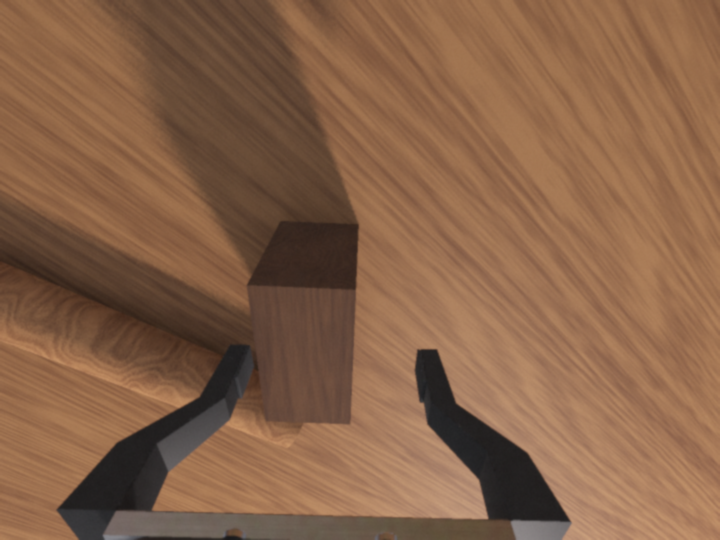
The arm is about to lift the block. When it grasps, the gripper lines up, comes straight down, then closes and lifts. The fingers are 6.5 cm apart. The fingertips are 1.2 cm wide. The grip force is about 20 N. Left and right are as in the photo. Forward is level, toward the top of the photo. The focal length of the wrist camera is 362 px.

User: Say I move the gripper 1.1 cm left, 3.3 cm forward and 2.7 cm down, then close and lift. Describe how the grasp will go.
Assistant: It's held firmly, and lifts cleanly.
